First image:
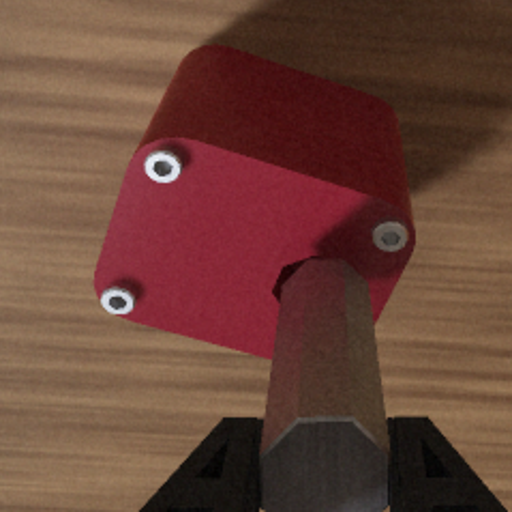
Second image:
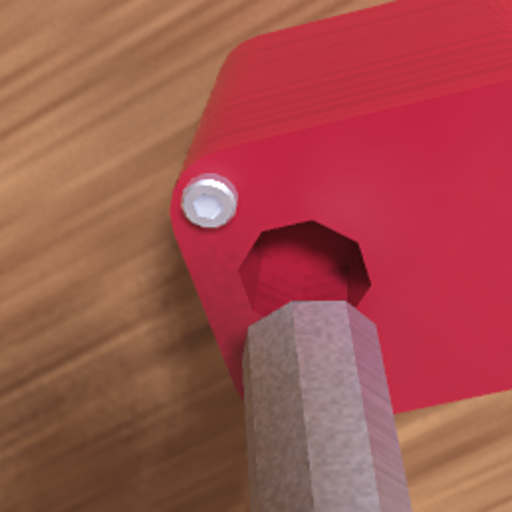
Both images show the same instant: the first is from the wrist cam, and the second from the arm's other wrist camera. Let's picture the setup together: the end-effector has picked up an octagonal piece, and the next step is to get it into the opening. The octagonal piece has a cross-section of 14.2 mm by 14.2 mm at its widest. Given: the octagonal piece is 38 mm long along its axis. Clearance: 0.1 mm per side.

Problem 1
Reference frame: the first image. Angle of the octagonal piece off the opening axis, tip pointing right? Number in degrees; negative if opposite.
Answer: -1
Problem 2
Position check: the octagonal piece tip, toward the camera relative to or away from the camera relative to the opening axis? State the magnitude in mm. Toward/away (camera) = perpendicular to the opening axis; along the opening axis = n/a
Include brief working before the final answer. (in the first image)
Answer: The first image: tip at (325, 300), opening at (316, 290)
The second image: tip at (308, 339), opening at (304, 277)
Let g be the gap along the axis, d the offset away from the first image's camera, and s the offset to the right in the first image
s ≈ 1.7 mm
In the first image it looks 1.4 mm out along the axis: 0.71 g + 0.7 d - 0.01 s = 1.4
In the second image it looks 6.6 mm out along the axis: 0.59 g - 0.62 d + 0.52 s = 6.6
Solving: g = 5.7 mm, d = -3.8 mm
So: toward, 3.8 mm
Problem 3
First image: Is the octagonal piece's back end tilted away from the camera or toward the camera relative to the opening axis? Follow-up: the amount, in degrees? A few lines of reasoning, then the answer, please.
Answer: If it were straight, the octagonal piece would be seen about 46° from end-on
It's seen about 28° from end-on
Its back end leans 46 - 28 = 18° toward the camera, so its tip points away from the camera
So: toward, 18 degrees
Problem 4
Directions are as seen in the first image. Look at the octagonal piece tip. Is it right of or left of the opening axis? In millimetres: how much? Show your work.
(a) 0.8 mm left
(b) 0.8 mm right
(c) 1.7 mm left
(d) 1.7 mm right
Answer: Tip at (325, 300), opening at (316, 290)
Gap along the axis ≈ 5.7 mm
Pushed straight in, it lands at (326, 273)
Its miss has a component of 9.6 px right
Scale that way ≈ 5.72 px/mm
Offset = 9.6 / 5.72 = 1.7 mm
So: d
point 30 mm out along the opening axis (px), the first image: (307, 467)
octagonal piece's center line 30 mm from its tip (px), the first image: (325, 431)
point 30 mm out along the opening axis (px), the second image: (281, 492)
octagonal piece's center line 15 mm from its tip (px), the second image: (324, 469)
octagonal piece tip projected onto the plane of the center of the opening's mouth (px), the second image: (311, 307)
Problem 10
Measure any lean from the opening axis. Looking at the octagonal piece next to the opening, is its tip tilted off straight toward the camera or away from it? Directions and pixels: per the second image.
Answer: Its tip is tilted off toward the camera.
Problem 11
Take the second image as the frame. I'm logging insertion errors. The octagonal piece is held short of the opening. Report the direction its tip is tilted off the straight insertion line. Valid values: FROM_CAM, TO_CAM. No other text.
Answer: TO_CAM
